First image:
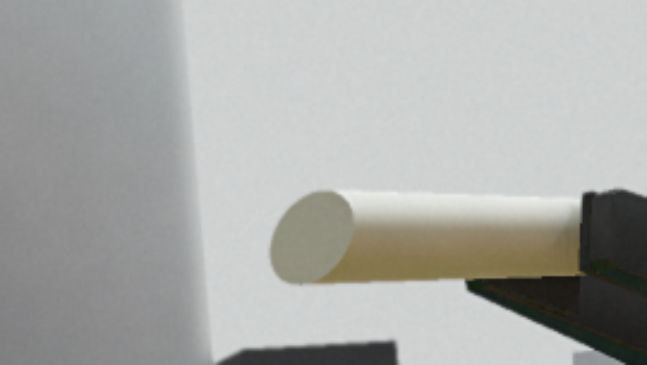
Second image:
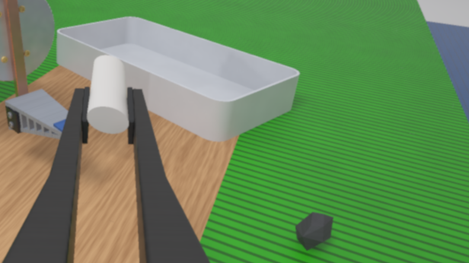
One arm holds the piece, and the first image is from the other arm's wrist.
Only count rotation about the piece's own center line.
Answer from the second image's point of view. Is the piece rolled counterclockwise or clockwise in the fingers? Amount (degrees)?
16° clockwise
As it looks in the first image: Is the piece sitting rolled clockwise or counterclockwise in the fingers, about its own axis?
counterclockwise
